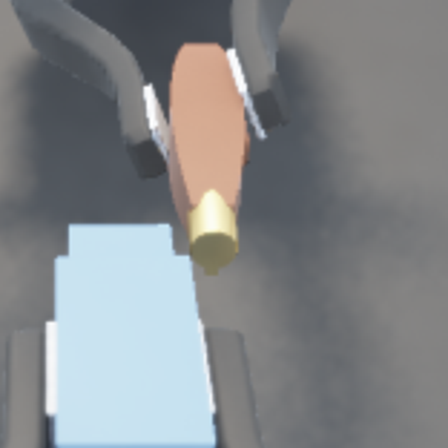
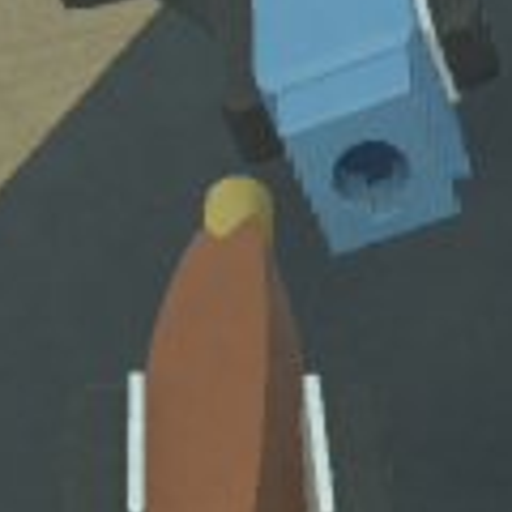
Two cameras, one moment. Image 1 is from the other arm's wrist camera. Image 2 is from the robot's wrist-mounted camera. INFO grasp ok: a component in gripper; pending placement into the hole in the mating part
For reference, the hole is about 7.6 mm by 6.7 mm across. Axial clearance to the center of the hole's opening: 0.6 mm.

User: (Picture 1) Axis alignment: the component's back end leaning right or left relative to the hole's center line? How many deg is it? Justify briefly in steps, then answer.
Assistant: Leading end at x=213, y=250
50 mm back along its center line: x=200, y=69
If it were straight, that would be at x=180, y=53
The difference has a component of 18.4 px right
At about 6.63 px/mm, that's 18.4 / 6.63 = 2.8 mm
Its back end leans asin(2.8 / 50) = 3° that way, so its leading end points left
Final answer: Right, 3°

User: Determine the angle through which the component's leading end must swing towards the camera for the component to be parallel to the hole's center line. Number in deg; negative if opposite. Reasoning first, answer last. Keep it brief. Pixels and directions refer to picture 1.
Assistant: Leading end at x=213, y=250
50 mm back along its center line: x=200, y=69
If it were straight, that would be at x=180, y=53
The difference has a component of 18.6 px farther from the camera
At about 5.85 px/mm, that's 18.6 / 5.85 = 3.2 mm
Its back end leans asin(3.2 / 50) = 4° that way, so its leading end points closer to the camera
Final answer: -4
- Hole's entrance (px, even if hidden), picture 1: x=117, y=269
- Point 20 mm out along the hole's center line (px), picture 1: x=111, y=178
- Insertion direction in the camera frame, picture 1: [-0.04, 0.66, -0.75]
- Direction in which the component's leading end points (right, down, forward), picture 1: [-0.10, 0.62, -0.78]
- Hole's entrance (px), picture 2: x=371, y=175
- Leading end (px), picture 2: x=239, y=202
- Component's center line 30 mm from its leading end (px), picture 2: x=226, y=425
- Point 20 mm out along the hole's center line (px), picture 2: x=389, y=299
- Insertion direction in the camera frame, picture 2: [0.06, -0.58, 0.81]
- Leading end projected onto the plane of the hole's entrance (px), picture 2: x=239, y=199
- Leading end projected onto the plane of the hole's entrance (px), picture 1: x=214, y=253

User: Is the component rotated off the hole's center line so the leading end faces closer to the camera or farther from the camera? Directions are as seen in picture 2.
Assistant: Closer

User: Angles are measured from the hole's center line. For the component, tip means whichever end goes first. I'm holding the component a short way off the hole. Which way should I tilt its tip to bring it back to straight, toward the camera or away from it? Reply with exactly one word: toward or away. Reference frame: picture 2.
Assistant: away
